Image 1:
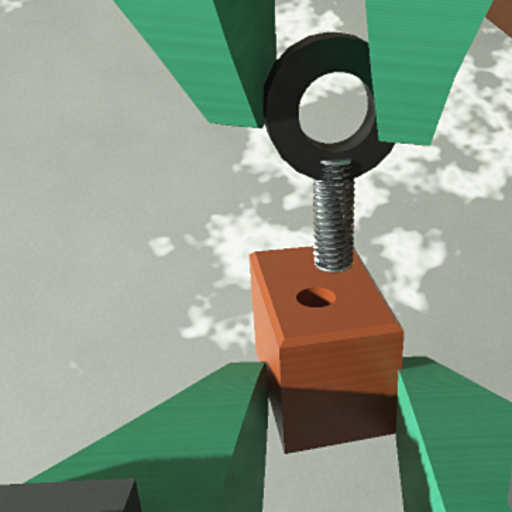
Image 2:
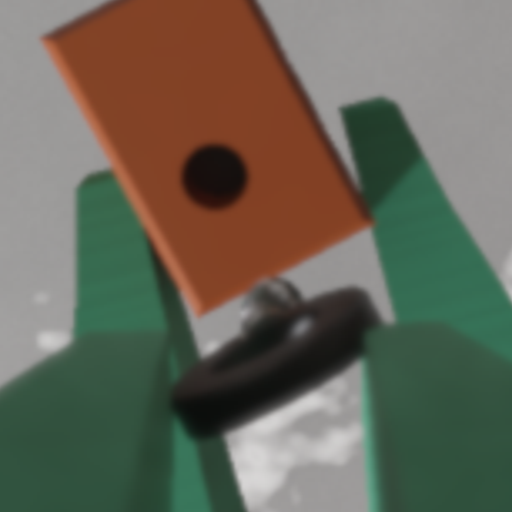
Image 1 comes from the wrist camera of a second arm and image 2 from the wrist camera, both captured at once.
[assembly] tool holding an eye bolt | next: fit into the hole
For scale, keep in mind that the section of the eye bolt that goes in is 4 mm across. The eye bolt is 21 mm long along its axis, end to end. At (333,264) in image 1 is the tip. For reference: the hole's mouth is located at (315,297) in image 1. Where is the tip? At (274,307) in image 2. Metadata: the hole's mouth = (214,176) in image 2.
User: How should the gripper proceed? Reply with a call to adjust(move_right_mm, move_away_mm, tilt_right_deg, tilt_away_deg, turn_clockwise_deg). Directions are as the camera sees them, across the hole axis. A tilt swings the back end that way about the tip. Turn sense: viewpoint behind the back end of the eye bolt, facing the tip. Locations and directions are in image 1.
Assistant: adjust(-1.9, 8.1, 0, 0, 0)
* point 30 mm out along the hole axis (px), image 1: (312,16)
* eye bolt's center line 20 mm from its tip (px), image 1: (334,51)
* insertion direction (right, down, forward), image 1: [-0.06, 0.82, 0.56]
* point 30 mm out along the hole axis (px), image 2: (195,242)
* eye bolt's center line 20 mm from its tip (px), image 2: (275,380)
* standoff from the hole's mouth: 8.7 mm
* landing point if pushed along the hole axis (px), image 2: (273,283)
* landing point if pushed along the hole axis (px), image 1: (333,336)
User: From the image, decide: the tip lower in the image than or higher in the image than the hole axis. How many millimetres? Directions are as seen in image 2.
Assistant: lower, 7.3 mm
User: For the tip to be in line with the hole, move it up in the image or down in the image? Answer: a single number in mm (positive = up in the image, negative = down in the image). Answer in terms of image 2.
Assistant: 7.3
